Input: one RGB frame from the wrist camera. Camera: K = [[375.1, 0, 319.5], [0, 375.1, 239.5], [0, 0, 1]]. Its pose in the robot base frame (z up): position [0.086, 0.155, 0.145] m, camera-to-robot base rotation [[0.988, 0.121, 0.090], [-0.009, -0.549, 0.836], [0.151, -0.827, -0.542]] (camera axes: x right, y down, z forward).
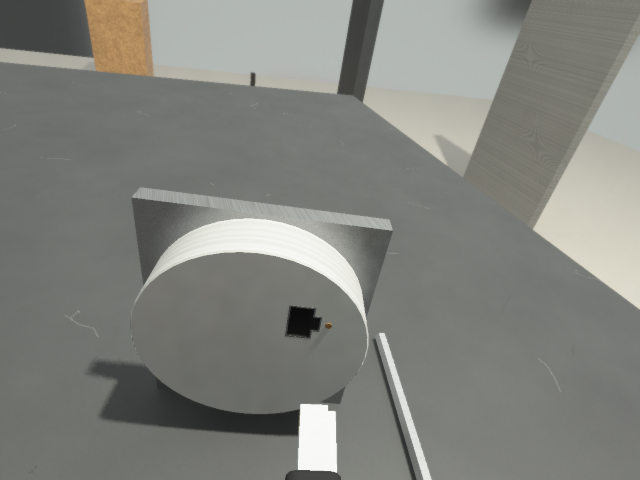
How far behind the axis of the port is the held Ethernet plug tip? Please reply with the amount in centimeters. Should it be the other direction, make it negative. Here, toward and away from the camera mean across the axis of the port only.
+0.68
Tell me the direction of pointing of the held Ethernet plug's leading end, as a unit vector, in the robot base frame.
[-0.01, 0.99, 0.16]
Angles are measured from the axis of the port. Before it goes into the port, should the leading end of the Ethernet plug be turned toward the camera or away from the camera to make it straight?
away
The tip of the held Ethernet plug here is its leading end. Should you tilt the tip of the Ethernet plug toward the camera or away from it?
away
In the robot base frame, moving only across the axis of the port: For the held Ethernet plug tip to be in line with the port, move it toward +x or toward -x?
-x
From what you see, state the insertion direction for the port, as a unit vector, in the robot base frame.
[0.00, 1.00, 0.00]
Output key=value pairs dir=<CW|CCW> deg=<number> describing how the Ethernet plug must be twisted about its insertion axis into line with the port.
dir=CW deg=4
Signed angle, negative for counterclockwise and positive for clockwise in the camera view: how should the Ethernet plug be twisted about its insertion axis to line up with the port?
4°
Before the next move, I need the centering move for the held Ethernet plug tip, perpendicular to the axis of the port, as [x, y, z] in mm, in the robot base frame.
[-4.8, 0.0, 6.3]
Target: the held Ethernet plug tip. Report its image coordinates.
[312, 414]
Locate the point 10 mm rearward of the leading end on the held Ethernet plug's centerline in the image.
[311, 457]
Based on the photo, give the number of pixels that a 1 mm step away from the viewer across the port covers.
2.4
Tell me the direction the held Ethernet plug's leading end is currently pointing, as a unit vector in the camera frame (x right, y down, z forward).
[0.01, -0.68, 0.74]
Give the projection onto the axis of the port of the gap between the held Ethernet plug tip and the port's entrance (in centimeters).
2.47 cm
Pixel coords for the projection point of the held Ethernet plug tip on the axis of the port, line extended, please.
[296, 397]
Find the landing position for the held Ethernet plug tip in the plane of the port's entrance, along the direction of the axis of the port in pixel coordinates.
[313, 338]
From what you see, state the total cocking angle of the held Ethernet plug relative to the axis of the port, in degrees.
9°
